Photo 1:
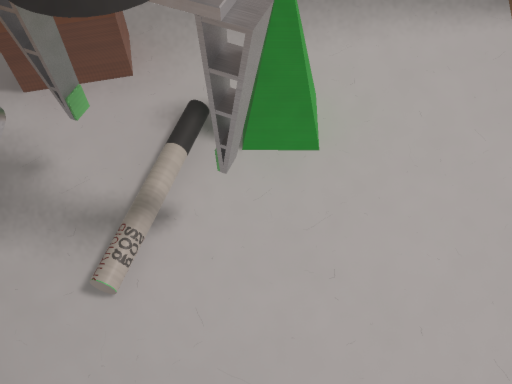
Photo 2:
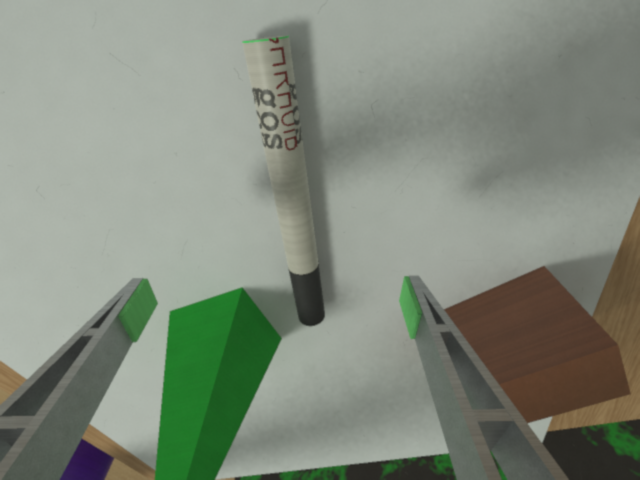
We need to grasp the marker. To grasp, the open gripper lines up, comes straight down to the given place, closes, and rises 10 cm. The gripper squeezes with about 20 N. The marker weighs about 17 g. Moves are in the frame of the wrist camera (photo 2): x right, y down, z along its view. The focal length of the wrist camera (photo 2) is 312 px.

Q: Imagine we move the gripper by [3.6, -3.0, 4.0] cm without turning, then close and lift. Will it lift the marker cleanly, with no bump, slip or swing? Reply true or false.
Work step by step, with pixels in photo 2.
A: Open fingertips: [272, 214] and [453, 213]
Their height above the table: 0.4 cm
Way in: clear.
The fingers overlap it by 1.2 cm from their tips.
Width at the pads: 1.5 cm
Once gripped, the pads press on it head-on.
Weight: about 17 g
Center of mass: [295, 215], 0.2 cm horizontally from the middle of where it's gripped
The pads can hold that.
Answer: true
